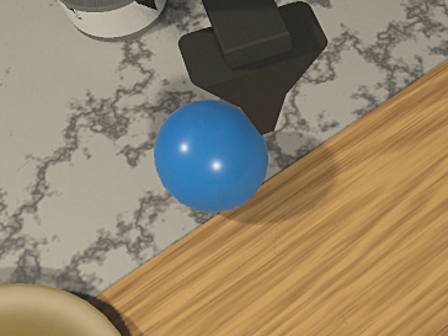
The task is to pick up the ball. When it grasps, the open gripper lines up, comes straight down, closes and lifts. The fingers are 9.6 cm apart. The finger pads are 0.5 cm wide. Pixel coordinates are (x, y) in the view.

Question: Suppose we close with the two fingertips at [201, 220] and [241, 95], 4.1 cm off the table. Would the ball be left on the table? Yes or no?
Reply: No
